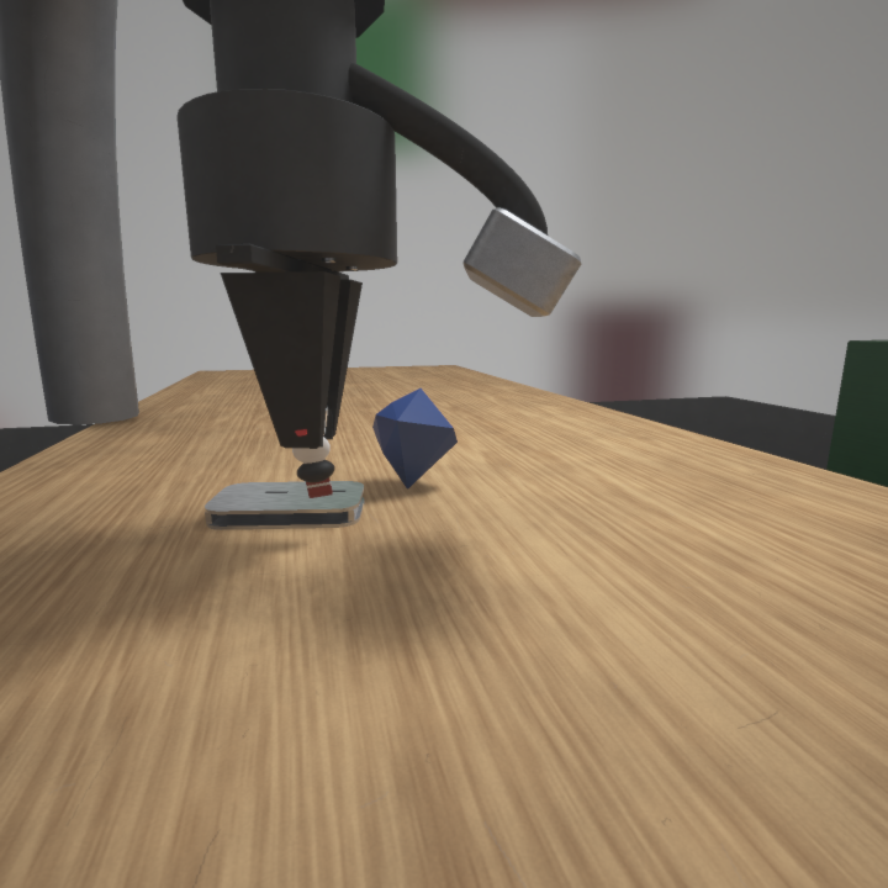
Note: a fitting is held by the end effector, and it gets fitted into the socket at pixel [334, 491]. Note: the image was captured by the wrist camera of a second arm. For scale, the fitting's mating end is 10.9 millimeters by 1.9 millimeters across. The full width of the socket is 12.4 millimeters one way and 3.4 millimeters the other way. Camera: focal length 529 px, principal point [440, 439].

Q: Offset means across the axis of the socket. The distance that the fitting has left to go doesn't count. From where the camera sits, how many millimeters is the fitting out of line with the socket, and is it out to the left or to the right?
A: 6.6 mm, to the left

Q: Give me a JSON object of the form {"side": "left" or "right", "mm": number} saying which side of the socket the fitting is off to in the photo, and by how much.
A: {"side": "left", "mm": 6.6}

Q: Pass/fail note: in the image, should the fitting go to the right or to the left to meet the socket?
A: To the right

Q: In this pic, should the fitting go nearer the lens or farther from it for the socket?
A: Farther

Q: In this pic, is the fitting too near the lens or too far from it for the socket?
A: Too near

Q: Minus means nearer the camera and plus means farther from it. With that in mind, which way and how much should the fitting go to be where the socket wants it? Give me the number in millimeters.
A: +42.9 mm

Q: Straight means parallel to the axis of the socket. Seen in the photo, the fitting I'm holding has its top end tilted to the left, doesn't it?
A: Yes

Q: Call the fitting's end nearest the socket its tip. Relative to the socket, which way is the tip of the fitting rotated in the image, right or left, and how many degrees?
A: Right, 8 degrees

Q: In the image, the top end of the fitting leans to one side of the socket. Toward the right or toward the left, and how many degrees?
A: Toward the left, 8°

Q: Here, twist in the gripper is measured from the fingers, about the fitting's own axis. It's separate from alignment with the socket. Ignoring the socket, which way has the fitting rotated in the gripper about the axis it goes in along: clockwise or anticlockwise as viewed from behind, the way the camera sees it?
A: anticlockwise

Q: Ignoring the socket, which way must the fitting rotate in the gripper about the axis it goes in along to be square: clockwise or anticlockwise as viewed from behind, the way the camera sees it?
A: clockwise
